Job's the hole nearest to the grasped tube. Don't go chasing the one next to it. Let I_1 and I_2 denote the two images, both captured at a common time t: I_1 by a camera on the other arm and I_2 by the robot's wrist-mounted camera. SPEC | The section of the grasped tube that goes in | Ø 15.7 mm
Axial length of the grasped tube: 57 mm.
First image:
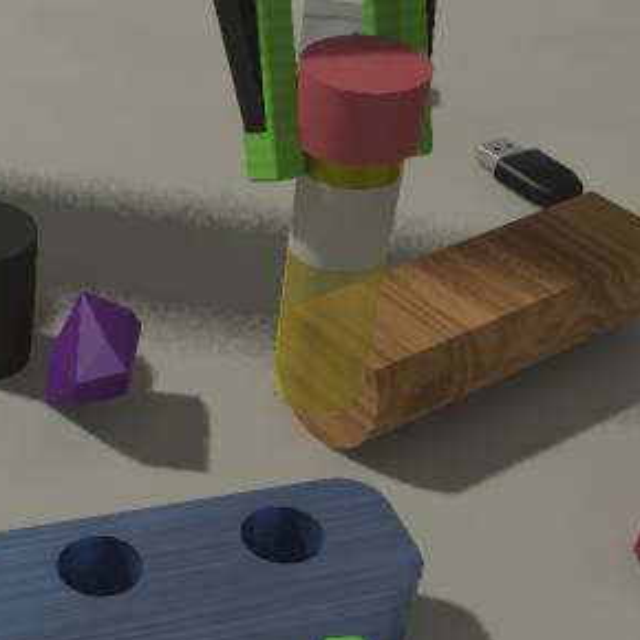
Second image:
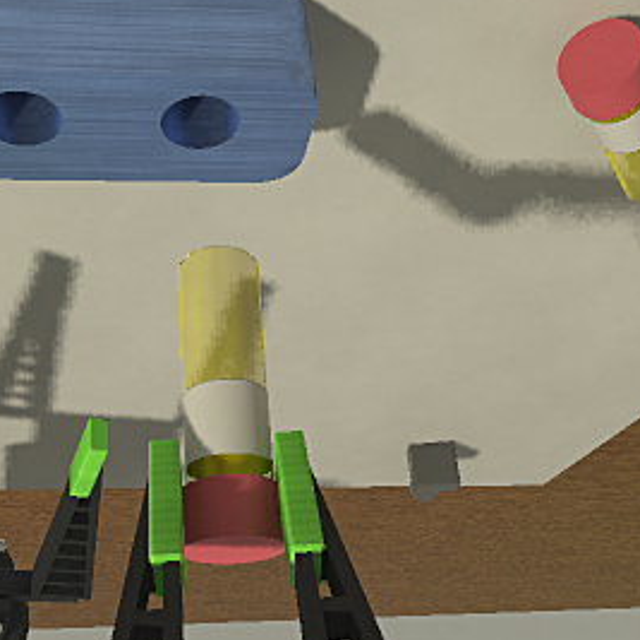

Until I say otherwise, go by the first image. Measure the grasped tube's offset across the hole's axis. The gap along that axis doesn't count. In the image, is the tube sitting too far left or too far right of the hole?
Right

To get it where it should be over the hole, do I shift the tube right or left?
left
